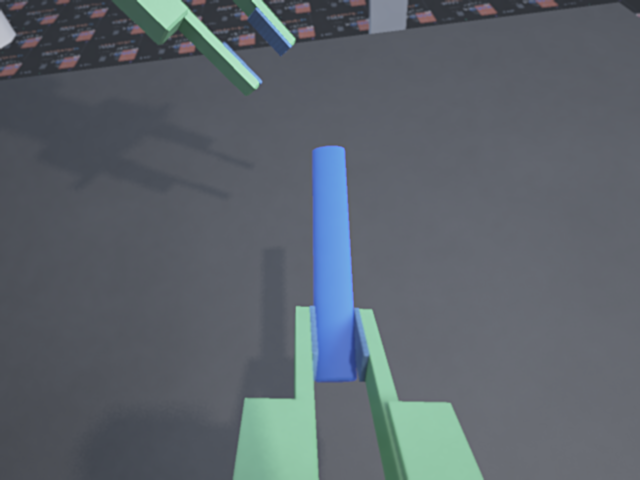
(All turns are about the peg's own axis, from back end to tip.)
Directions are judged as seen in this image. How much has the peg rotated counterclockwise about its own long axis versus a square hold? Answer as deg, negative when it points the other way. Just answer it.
10
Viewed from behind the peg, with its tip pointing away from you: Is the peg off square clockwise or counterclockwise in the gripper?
Counterclockwise
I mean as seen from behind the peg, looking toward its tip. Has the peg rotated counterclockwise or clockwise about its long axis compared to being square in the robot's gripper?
Counterclockwise
